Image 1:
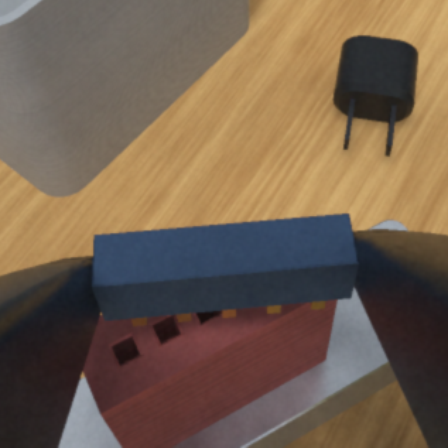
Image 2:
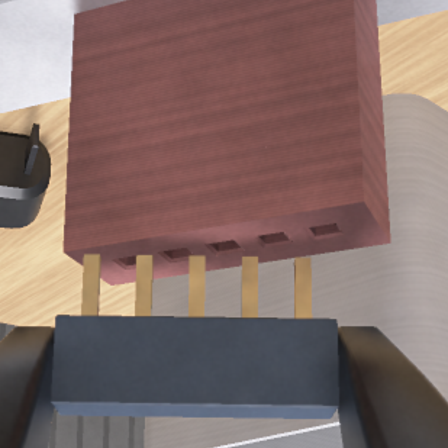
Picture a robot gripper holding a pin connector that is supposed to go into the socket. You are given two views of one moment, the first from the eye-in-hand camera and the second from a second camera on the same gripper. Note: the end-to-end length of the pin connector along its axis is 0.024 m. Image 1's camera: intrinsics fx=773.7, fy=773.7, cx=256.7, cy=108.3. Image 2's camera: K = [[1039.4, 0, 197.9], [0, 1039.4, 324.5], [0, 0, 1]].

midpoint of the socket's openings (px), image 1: [205, 308]
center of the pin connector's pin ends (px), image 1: [229, 311]
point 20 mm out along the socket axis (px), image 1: [198, 262]
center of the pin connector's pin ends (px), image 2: [197, 258]
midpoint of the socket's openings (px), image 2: [224, 247]
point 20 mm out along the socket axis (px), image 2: [225, 372]
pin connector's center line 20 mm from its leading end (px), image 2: [195, 386]
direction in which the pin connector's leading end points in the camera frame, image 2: [0.01, -0.96, 0.27]
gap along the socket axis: 2.5 mm
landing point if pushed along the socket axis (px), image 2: [197, 243]
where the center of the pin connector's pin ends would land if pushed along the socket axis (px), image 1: [229, 316]
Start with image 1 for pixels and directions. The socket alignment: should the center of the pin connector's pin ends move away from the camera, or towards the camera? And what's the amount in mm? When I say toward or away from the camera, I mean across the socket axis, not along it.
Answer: away, 2.2 mm
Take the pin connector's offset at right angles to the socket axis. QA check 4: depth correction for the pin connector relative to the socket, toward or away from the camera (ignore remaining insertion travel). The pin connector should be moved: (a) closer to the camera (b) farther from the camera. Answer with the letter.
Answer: b
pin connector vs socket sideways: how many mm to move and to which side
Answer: 4.1 mm, left
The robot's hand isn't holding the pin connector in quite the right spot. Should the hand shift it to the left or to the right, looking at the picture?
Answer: It should shift it to the left.
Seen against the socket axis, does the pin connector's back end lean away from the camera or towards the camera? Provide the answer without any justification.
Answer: away
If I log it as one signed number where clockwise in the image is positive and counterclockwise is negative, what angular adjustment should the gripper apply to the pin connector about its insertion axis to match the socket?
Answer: -23°
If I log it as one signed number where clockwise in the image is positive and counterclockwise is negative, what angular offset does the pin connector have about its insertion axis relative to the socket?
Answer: 23°
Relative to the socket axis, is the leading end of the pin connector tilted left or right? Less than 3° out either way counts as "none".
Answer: none
